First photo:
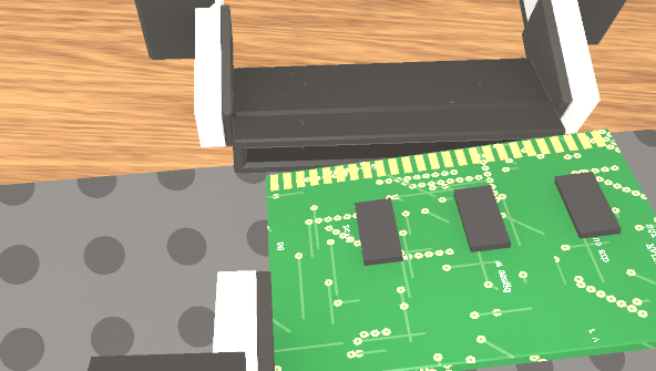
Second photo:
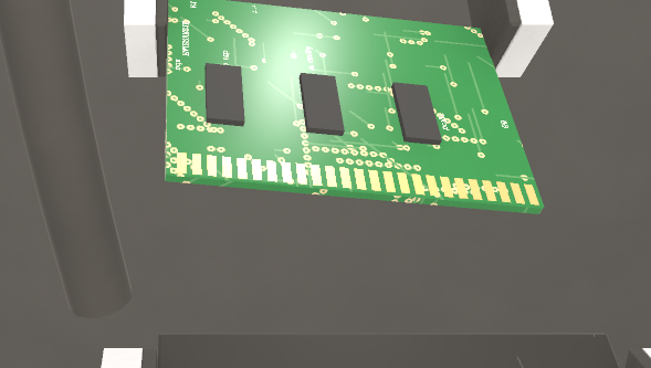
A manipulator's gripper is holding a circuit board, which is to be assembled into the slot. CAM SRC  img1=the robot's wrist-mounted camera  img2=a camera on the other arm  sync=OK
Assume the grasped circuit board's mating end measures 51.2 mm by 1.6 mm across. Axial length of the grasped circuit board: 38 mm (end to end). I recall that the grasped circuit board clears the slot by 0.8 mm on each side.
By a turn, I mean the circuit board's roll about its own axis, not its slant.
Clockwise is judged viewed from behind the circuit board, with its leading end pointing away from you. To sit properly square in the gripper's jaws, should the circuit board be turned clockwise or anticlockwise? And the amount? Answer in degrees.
Clockwise, 8°
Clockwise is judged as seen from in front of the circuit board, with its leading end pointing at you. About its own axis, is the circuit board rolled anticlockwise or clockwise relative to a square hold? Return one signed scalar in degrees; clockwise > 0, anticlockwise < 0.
8
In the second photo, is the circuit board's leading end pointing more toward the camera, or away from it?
Toward
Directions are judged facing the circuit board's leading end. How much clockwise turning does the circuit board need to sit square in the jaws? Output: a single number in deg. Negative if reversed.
-8
